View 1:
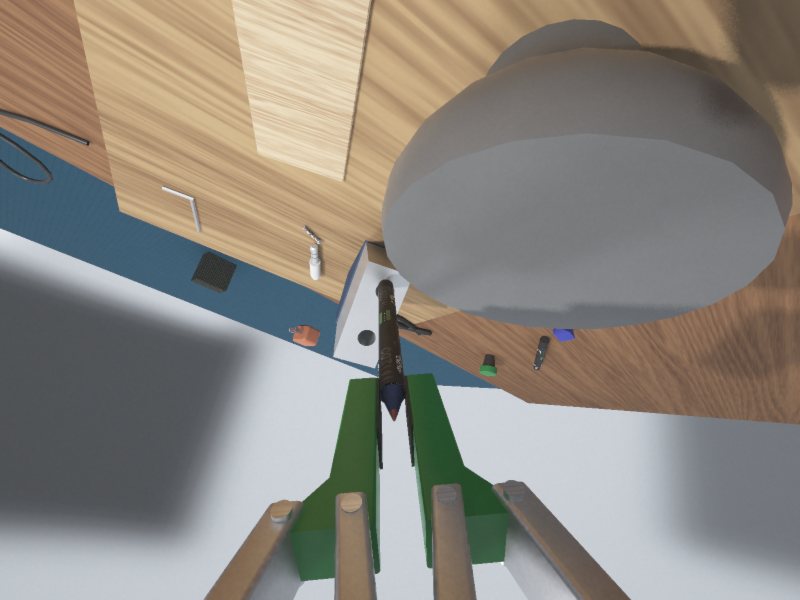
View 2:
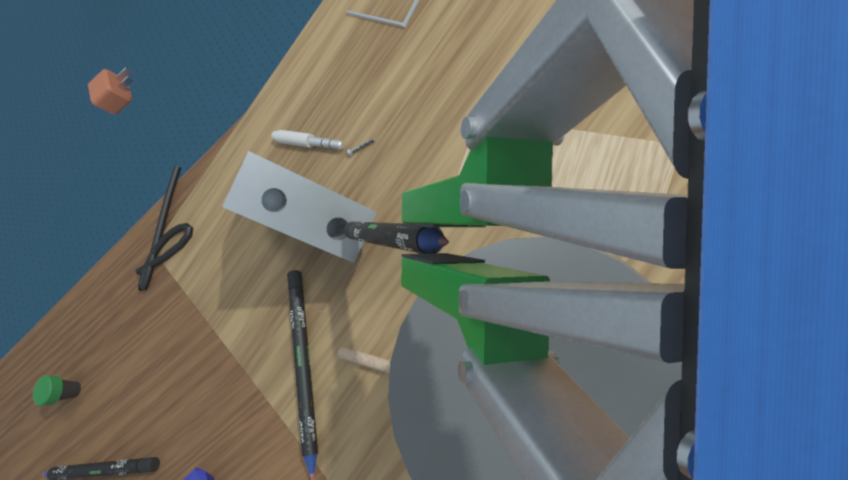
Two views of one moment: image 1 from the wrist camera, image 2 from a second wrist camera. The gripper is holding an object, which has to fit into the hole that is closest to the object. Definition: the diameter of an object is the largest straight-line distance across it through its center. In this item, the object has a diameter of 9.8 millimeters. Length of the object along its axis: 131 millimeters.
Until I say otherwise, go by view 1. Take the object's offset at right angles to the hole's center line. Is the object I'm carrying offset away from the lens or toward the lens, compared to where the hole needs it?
It's offset toward the lens.
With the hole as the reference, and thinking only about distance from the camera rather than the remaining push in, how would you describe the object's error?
Closer to the camera than the target
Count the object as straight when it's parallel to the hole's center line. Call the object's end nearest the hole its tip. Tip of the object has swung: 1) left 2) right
2
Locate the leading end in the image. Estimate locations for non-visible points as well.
(385, 285)
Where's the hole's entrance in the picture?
(385, 291)
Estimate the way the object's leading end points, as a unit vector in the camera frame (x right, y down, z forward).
[-0.07, -0.36, 0.93]
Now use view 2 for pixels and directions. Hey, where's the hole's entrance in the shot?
(338, 228)
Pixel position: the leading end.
(352, 230)
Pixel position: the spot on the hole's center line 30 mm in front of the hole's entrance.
(349, 233)
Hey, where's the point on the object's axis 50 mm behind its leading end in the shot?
(375, 233)
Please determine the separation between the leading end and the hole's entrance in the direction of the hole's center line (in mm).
7.5 mm
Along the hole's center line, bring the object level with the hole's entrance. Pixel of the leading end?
(349, 229)
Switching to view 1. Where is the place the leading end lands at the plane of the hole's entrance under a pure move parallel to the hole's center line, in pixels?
(384, 282)
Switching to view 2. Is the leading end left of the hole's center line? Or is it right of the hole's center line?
right
